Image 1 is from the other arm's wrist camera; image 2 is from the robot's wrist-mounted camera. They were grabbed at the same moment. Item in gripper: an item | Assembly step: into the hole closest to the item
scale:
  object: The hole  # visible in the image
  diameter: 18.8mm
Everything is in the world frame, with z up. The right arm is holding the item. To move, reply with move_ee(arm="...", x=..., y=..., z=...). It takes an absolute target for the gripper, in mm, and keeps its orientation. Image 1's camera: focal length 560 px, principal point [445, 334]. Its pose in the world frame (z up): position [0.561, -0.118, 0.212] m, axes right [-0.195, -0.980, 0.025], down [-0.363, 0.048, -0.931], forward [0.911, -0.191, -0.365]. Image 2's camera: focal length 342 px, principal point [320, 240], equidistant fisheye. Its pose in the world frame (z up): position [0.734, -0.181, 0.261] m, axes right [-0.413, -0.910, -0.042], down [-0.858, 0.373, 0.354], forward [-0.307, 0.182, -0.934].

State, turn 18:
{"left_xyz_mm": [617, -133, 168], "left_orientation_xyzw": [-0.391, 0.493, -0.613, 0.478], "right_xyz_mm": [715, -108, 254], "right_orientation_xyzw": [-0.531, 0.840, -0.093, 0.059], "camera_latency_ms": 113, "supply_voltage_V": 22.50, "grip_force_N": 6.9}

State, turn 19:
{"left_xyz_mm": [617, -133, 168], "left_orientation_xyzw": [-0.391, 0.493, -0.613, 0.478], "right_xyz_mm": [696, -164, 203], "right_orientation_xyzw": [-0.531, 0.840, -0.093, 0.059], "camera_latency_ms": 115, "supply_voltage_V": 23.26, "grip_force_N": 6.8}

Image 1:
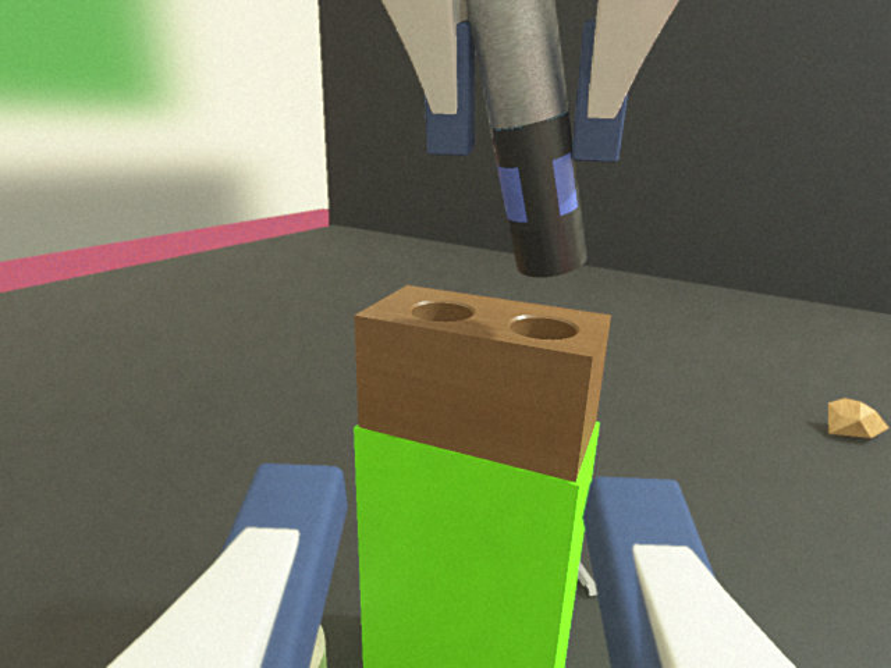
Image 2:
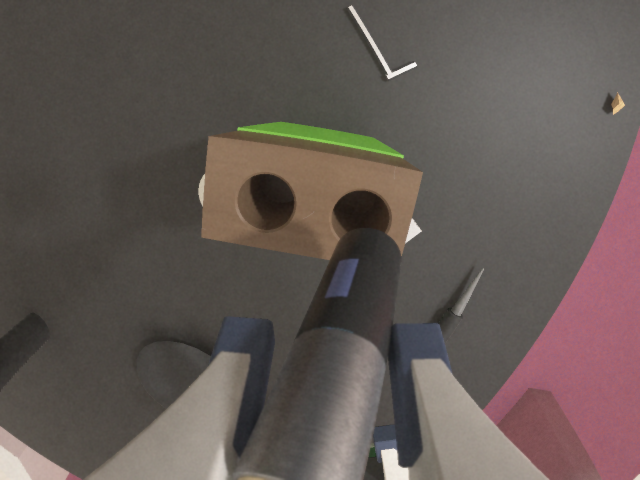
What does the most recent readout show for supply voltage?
23.26 V
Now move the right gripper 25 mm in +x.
move_ee(arm="right", x=721, y=-164, z=203)
